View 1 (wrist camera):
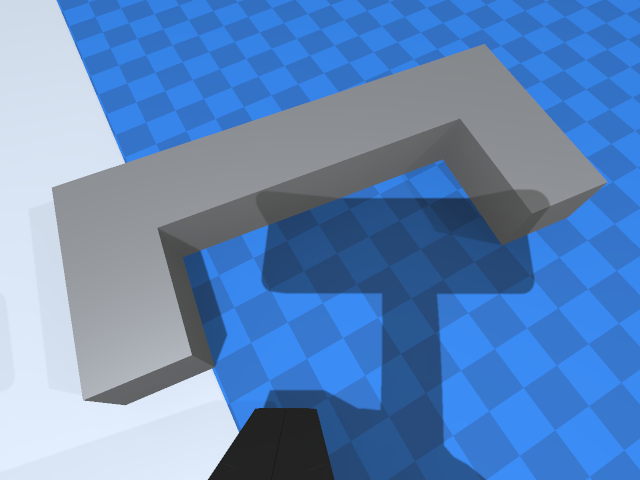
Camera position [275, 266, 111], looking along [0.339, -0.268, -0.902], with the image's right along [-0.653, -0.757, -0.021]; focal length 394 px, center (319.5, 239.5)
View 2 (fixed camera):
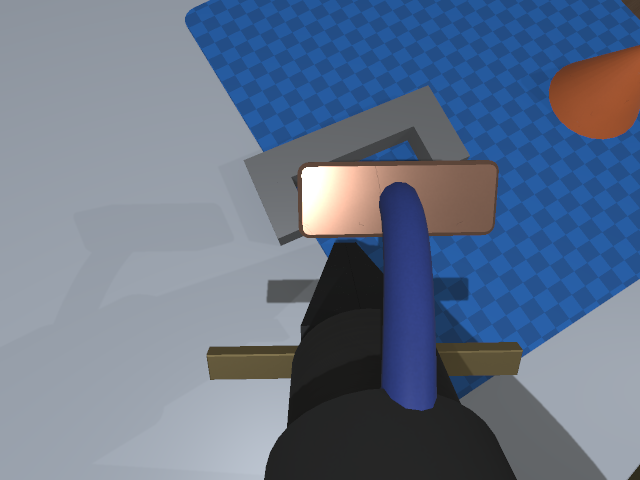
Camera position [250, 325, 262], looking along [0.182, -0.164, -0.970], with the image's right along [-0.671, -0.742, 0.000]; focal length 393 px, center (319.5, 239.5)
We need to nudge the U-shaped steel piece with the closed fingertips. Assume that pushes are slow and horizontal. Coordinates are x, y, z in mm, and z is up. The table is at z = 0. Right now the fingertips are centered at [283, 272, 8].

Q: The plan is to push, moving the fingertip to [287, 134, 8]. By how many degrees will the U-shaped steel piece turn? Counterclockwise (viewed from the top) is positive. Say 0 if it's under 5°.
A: 27

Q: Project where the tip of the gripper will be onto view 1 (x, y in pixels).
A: [603, 112]

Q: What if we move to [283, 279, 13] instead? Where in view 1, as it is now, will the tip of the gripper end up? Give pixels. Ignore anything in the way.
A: [261, 439]

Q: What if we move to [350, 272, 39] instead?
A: [86, 166]

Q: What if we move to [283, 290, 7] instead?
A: [226, 474]
